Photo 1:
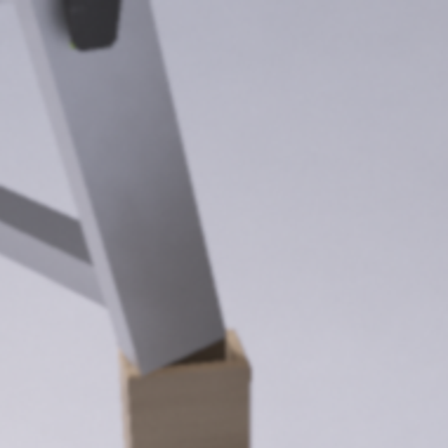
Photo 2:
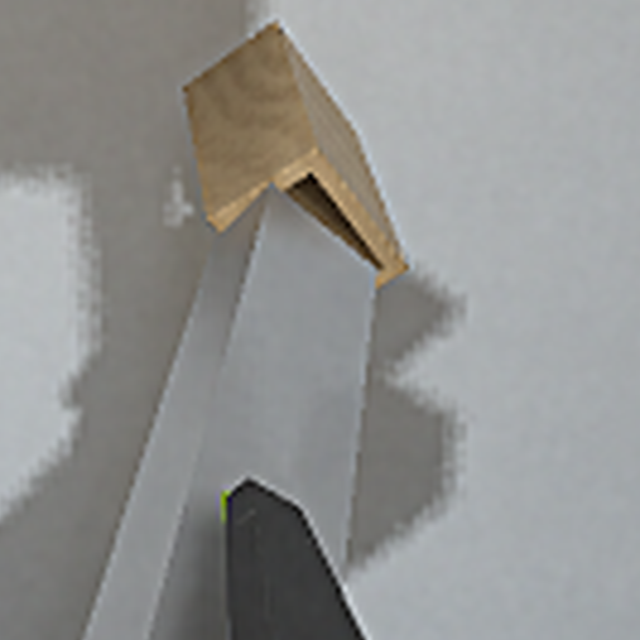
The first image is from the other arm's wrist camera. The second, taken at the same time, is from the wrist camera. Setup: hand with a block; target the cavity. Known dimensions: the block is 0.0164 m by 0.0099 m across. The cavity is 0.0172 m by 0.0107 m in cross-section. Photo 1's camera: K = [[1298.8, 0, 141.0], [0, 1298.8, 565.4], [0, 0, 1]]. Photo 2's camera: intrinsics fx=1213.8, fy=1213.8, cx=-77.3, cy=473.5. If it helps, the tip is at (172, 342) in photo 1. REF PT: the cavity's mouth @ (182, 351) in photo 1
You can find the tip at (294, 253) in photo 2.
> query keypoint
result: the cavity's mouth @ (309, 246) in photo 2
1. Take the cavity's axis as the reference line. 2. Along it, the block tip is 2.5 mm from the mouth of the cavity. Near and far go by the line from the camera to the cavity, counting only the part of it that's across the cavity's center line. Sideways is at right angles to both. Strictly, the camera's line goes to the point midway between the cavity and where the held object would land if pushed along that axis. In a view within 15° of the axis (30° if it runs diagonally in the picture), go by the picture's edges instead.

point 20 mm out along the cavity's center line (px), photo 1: (179, 241)
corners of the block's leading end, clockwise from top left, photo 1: (119, 348), (202, 309), (227, 336), (141, 376)
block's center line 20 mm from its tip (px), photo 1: (146, 243)
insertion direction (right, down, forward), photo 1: [0.05, 0.81, 0.58]
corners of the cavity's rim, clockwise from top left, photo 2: (232, 223), (311, 171), (385, 269), (307, 314)
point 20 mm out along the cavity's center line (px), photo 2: (338, 345)
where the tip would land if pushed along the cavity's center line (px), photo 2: (291, 242)
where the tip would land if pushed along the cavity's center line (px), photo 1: (173, 356)
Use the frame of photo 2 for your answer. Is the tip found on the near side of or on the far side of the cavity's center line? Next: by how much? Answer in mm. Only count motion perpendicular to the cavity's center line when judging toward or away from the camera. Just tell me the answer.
1.3 mm to the near side
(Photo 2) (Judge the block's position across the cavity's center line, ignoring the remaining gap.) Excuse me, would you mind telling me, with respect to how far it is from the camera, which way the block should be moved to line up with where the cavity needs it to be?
Farther from the camera
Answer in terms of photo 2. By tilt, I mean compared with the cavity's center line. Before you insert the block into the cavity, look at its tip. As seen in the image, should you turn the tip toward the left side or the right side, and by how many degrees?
The left side, 12 degrees
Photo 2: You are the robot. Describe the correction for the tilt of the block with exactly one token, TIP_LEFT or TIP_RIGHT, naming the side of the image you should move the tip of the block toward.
TIP_LEFT
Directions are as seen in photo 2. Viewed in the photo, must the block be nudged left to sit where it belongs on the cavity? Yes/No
No
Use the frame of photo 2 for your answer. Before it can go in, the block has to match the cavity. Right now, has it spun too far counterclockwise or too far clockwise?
counterclockwise
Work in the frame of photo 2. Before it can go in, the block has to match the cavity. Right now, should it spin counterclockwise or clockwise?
clockwise
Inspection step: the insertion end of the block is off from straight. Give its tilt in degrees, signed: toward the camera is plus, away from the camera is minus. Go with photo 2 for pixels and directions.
-9°
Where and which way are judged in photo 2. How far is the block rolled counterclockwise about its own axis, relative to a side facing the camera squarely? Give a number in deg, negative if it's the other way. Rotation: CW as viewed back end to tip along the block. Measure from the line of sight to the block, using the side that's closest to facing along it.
-33
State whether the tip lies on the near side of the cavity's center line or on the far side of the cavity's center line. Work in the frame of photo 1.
near side
